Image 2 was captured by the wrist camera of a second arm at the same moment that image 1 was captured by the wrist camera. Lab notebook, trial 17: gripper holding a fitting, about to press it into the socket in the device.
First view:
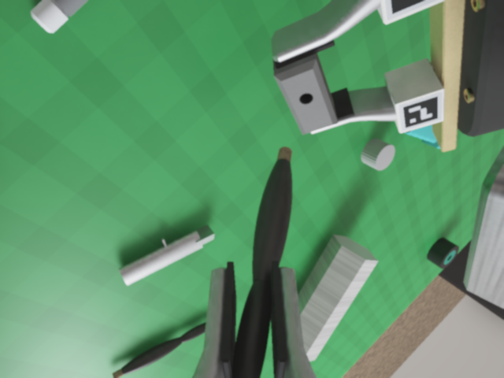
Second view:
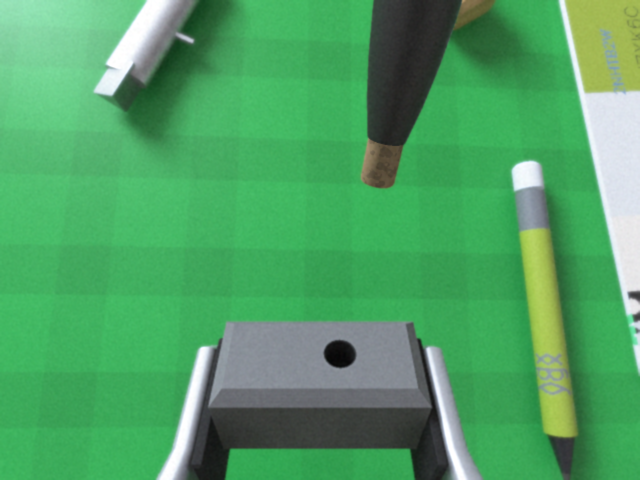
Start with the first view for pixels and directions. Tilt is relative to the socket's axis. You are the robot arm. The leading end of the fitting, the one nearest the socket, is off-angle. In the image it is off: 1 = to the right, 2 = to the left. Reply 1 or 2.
1

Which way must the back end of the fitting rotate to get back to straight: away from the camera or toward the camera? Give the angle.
Away from the camera, 5°

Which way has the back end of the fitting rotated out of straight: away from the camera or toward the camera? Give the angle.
Toward the camera, 5°

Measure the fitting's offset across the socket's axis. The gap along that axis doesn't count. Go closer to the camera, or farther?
Farther.

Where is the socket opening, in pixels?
(306,98)

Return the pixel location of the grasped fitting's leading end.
(285,151)

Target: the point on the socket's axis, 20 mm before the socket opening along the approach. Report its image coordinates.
(312,139)

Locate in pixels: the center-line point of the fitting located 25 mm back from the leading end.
(273,216)

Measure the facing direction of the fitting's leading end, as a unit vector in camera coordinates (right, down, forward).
[0.19, -0.77, 0.61]

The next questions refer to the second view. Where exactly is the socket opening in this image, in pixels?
(340,353)

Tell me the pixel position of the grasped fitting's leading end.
(377,181)

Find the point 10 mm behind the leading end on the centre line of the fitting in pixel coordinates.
(395,99)

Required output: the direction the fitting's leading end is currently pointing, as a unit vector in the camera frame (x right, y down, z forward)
[-0.12, 0.83, 0.54]

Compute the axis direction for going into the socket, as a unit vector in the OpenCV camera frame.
[0.00, 0.75, 0.66]

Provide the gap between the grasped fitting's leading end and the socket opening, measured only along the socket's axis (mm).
25.6

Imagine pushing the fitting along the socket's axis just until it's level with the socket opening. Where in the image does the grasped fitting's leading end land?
(362,311)

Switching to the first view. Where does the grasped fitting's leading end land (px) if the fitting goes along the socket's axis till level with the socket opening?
(281,98)

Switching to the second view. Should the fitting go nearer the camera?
Yes

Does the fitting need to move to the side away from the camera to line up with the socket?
No
